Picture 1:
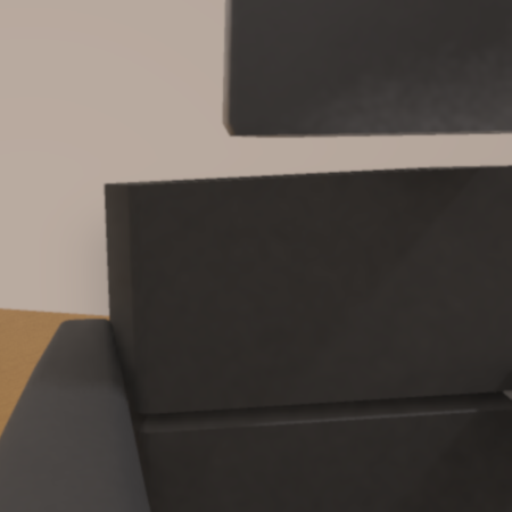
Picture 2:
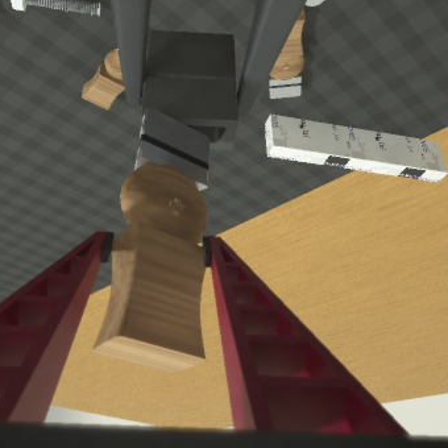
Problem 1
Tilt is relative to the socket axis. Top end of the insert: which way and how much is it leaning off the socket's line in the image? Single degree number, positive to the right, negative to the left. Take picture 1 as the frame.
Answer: 3°
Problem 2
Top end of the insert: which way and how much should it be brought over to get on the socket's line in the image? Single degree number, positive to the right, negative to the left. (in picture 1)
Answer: -3°
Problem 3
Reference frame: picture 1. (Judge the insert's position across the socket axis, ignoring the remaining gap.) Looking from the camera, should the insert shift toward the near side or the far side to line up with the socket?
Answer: Far side
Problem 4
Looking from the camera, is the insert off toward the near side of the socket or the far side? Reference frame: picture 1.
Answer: Near side
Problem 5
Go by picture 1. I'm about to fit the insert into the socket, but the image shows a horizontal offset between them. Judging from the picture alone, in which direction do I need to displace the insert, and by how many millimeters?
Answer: Left, 7.5 mm.
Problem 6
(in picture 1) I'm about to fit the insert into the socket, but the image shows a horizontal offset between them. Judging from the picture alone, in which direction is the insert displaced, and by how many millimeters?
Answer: Right, 7.5 mm.
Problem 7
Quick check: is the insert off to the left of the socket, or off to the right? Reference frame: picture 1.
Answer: It's off to the right.
